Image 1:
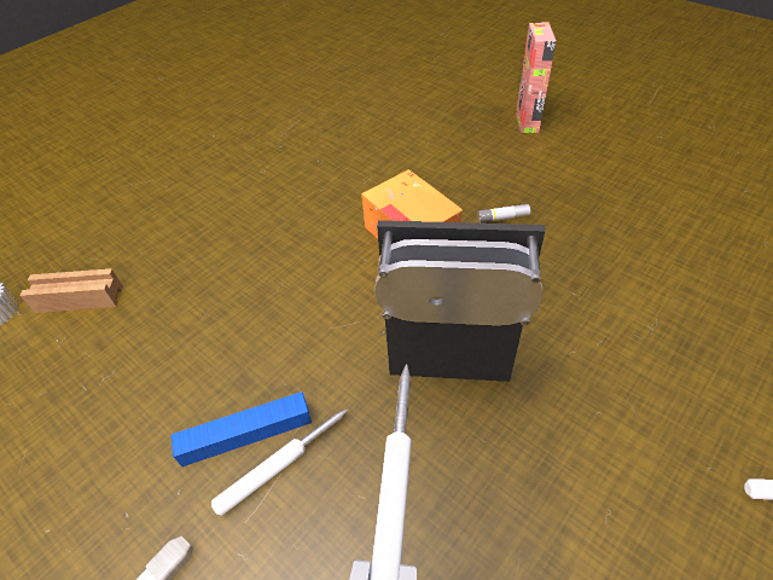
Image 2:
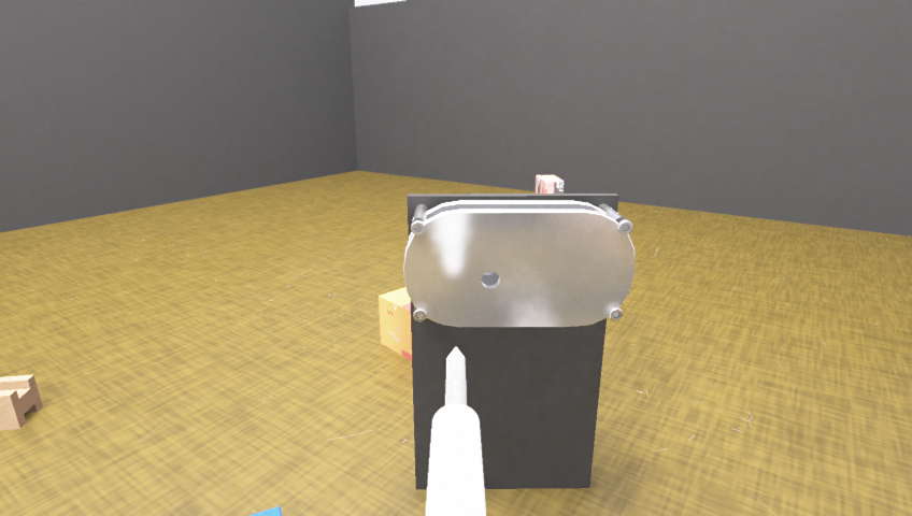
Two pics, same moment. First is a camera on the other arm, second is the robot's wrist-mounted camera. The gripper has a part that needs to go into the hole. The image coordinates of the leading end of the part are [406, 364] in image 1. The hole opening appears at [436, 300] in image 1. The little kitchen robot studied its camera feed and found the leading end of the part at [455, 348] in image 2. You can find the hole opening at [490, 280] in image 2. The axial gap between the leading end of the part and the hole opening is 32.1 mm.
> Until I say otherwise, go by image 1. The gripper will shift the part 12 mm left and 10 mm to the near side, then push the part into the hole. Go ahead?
No. That move goes the wrong way. Move the part 12 mm right and 10 mm to the near side. Then guide it straight in.
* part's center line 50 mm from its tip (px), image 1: [396, 466]
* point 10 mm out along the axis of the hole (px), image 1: [435, 316]
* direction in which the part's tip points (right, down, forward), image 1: [0.11, -0.74, 0.66]
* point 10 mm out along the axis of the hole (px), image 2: [492, 290]
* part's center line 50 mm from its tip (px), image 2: [455, 457]
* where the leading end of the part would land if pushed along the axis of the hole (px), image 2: [454, 305]
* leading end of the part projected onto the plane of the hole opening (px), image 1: [411, 311]
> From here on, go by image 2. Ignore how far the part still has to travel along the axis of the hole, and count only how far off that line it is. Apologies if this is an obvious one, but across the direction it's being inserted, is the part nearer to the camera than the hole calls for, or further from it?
further
